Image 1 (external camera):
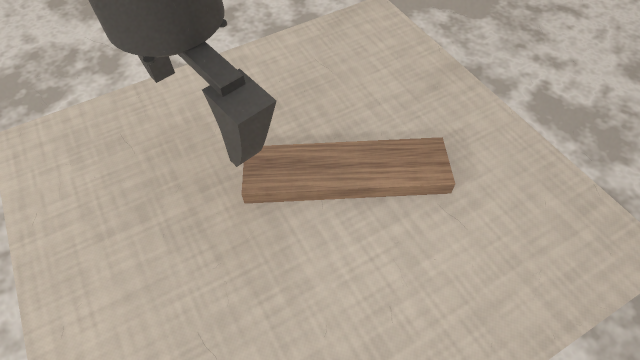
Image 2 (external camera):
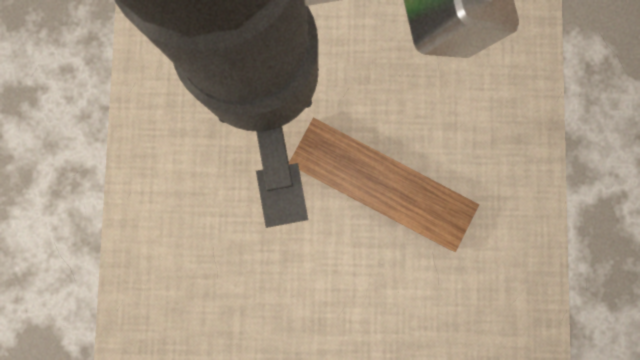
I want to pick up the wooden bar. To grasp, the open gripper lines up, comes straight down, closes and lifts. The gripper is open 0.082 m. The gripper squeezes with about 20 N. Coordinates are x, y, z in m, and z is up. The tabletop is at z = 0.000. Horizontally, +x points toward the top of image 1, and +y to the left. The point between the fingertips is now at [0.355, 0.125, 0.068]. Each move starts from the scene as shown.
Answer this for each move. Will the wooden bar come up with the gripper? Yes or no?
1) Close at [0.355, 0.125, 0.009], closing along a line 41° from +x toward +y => No
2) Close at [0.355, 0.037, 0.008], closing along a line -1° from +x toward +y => Yes
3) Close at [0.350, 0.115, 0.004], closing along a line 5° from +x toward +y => No
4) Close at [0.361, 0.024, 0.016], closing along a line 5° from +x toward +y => No
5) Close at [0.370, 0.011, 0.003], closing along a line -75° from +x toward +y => No
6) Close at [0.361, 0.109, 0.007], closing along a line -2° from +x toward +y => Yes
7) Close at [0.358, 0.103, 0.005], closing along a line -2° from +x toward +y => Yes
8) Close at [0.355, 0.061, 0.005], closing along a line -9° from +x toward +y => Yes
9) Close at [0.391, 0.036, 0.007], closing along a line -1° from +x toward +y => No
